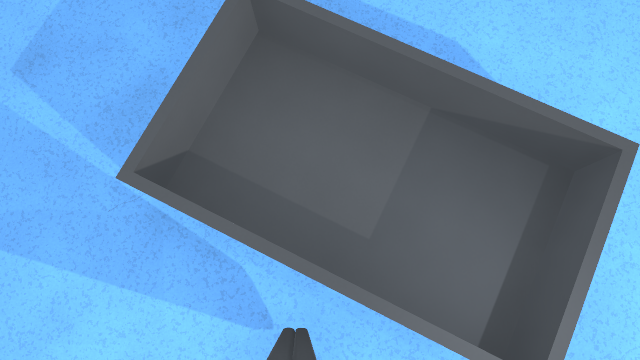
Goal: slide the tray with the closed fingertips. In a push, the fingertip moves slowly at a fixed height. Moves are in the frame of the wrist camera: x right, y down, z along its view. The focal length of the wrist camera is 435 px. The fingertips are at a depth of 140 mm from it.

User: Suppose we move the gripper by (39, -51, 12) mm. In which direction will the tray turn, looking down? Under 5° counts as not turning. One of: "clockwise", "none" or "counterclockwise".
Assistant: counterclockwise

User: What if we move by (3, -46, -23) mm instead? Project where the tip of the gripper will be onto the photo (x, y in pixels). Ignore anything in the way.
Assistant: (301, 201)
